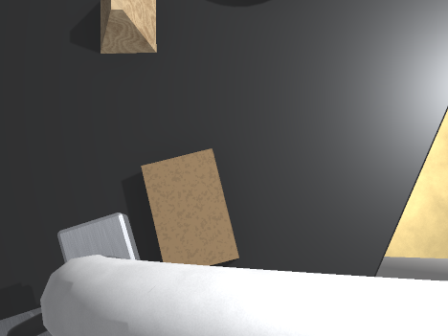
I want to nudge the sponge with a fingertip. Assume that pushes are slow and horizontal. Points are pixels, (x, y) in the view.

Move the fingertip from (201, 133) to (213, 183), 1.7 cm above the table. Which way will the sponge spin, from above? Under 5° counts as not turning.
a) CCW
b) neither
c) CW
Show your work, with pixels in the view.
In the view, it goes mostly down.
The center of mass is at (190, 212).
The push's line passes right of the center of mass.
Pushing down, right of the center of mass, turns it clockwise.
Answer: c
